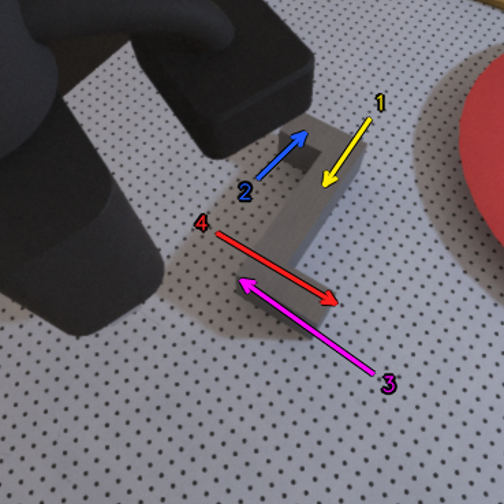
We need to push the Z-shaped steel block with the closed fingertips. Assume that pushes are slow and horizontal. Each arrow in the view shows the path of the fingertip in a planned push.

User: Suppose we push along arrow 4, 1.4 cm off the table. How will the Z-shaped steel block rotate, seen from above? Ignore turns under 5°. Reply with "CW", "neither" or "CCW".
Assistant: CCW
